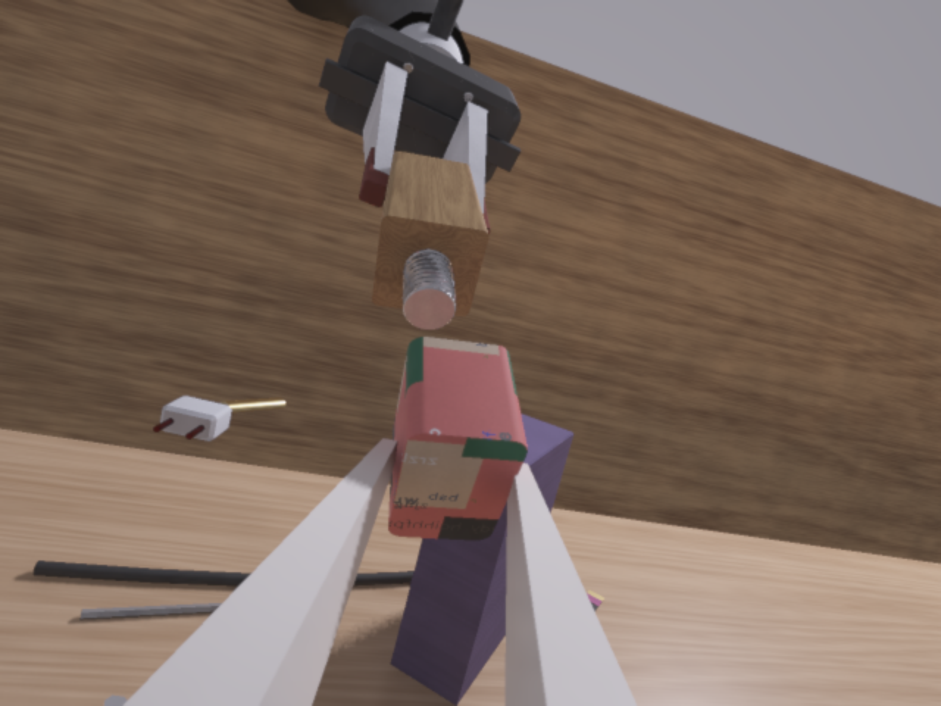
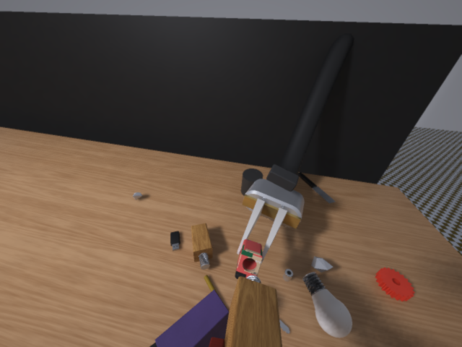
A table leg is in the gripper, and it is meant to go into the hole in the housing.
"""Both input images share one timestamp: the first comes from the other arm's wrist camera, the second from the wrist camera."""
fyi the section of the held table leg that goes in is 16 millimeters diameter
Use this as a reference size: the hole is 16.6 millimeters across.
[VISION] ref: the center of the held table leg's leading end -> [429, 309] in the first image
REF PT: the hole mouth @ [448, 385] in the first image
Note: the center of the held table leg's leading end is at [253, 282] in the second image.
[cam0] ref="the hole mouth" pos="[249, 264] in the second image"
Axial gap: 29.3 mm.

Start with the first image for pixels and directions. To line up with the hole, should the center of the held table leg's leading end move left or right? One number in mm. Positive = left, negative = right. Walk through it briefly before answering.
Leading end at [429, 309], hole at [448, 385]
Gap along the axis ≈ 29.3 mm
Pushed straight in, it lands at [431, 379]
Its miss has a component of 17.6 px left
Scale that way ≈ 4.0 px/mm
Offset = 17.6 / 4.0 = 4.4 mm
So: -4.4

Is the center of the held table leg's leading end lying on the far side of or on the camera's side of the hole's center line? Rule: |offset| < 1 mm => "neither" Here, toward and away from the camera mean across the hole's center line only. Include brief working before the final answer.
The first image: leading end at [429, 309], hole at [448, 385]
The second image: leading end at [253, 282], hole at [249, 264]
Let g be the gap along the axis, d the offset away from the first image's camera, and s the offset to the right in the first image
s ≈ -4.4 mm
In the first image it looks 22.1 mm out along the axis: 0.7 g - 0.72 d - 0.02 s = 22.1
In the second image it looks 14.8 mm out along the axis: 0.51 g + 0.79 d - 0.34 s = 14.8
Solving: g = 29.3 mm, d = -2.1 mm
So: Camera's side

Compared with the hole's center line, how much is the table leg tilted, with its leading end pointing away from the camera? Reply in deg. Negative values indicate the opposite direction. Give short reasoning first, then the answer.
Leading end at [429, 309]
50 mm back along its center line: [427, 227]
If it were straight, that would be at [427, 227]
The difference has a component of 0.0 px away from the camera
At about 2.52 px/mm, that's 0.0 / 2.52 = 0.0 mm
Its back end leans asin(0.0 / 50) = 0° that way
So: 0
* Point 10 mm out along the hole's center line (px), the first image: [447, 358]
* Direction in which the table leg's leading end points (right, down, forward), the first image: [0.06, 0.65, -0.76]
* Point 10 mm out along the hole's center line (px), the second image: [249, 270]
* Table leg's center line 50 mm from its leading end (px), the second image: [251, 331]
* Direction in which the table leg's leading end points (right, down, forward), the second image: [0.15, -0.06, 0.99]
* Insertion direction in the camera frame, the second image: [0.15, -0.06, 0.99]
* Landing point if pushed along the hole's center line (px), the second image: [253, 265]
